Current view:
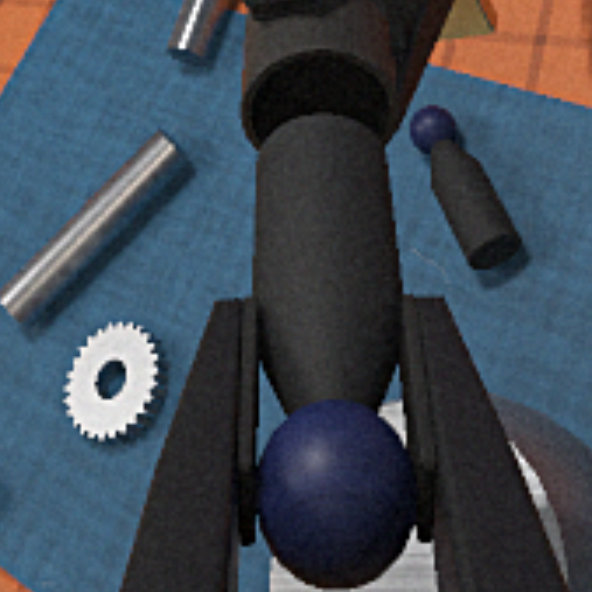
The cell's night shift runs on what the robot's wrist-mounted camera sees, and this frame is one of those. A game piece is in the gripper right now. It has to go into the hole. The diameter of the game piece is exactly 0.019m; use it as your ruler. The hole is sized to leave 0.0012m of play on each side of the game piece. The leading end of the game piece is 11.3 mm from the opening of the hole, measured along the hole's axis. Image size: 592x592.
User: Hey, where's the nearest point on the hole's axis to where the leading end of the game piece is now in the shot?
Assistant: (322, 165)
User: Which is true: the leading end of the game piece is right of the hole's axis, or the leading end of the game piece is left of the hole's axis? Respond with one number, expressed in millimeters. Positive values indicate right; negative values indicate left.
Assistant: 0
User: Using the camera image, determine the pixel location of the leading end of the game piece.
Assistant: (322, 165)
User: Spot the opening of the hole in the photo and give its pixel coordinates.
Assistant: (320, 114)
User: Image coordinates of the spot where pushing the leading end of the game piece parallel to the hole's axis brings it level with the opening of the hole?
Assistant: (319, 114)
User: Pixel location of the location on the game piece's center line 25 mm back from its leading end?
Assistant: (327, 304)
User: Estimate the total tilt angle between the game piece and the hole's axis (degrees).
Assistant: 0
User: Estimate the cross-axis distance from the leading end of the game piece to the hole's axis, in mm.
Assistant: 0
